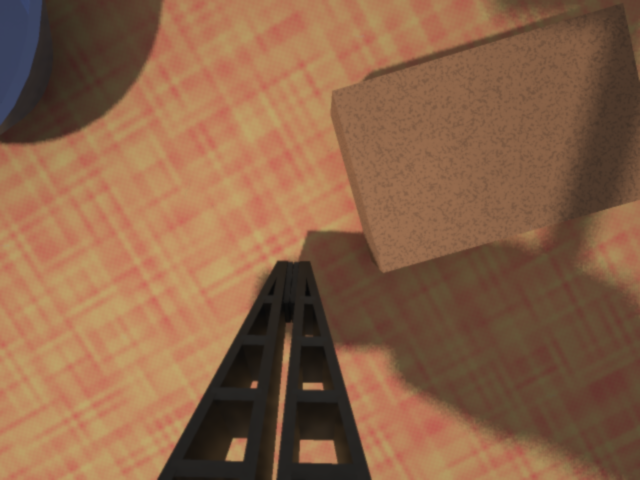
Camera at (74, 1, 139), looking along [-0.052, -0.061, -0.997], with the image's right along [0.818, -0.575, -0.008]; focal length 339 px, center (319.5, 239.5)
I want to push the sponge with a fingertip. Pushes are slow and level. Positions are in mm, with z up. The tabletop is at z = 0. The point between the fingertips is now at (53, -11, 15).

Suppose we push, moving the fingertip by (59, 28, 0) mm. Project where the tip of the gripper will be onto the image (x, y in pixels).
(384, 116)

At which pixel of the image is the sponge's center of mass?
(480, 149)

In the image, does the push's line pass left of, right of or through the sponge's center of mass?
Left of it

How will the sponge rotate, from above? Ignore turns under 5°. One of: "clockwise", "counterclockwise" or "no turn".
clockwise

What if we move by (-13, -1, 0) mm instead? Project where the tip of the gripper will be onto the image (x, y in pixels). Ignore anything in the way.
(267, 295)
